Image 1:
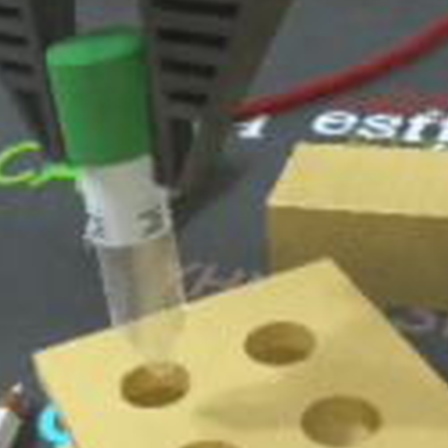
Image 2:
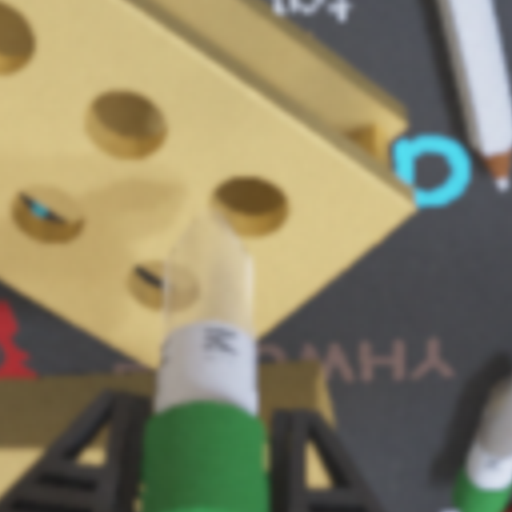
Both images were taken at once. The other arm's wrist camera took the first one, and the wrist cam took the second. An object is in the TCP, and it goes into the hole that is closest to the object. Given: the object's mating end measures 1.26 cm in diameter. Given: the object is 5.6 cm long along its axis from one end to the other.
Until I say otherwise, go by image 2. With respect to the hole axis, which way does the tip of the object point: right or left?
Left

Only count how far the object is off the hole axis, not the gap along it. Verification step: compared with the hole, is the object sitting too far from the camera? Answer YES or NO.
NO

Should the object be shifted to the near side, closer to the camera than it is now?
No

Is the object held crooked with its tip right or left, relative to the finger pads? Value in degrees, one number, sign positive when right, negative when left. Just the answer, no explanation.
-4

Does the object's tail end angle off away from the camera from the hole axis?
Yes

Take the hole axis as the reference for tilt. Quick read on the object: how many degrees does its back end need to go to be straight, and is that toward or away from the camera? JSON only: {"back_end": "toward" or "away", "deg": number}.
{"back_end": "toward", "deg": 2}

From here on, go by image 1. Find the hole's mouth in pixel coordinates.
(155, 384)

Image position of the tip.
(160, 372)

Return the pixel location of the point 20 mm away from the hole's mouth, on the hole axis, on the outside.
(142, 293)

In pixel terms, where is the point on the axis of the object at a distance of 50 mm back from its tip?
(104, 86)

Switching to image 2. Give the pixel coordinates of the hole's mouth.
(248, 207)

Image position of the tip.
(209, 214)

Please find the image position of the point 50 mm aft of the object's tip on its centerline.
(204, 495)

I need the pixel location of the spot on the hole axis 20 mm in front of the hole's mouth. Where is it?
(238, 292)

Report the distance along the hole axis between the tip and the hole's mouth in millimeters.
8.5 mm

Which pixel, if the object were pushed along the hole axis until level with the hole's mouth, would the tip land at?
(215, 181)

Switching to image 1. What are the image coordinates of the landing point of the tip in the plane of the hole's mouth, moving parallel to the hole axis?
(166, 409)

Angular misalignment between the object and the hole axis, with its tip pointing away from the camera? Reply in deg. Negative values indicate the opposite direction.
-6
